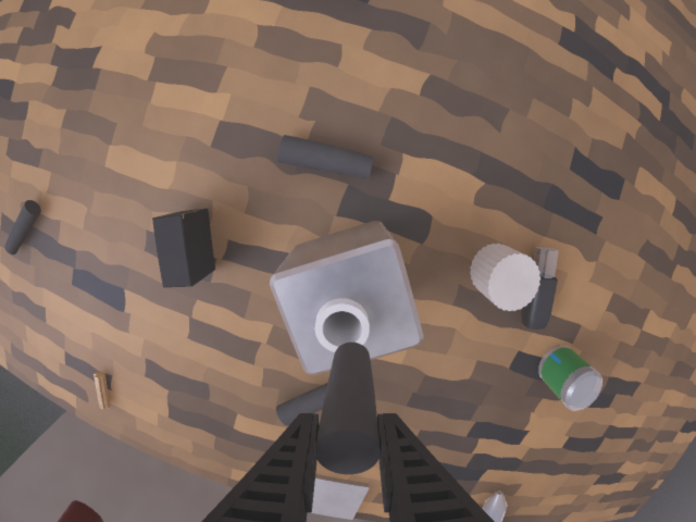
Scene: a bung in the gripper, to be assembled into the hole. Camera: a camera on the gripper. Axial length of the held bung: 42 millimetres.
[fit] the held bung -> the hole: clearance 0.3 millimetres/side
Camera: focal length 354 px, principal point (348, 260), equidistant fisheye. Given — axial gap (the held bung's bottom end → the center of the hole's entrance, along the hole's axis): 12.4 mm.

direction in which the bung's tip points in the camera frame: [0.03, -0.23, 0.97]
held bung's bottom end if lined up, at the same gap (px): (341, 346)
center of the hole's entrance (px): (342, 329)
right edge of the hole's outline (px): (361, 329)
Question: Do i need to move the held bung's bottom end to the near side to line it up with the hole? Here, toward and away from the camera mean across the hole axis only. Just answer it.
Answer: yes
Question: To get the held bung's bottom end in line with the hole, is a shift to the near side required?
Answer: yes
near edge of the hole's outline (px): (342, 311)
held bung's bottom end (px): (351, 357)
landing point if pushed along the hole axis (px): (351, 340)
